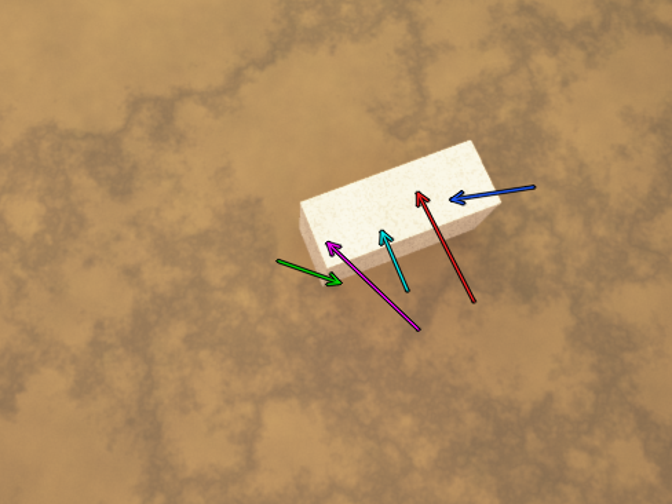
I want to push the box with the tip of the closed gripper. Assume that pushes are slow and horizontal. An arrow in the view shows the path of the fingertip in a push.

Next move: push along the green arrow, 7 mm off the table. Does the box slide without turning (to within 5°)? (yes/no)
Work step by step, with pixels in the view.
The push goes from (278, 260) to (339, 282).
In the view, it goes mostly right.
The center of mass is at (393, 216). Projected to the push's height, it's at (388, 225).
The push's line passes below the center of mass.
Pushing right, below the center of mass, turns it counterclockwise.
Answer: no
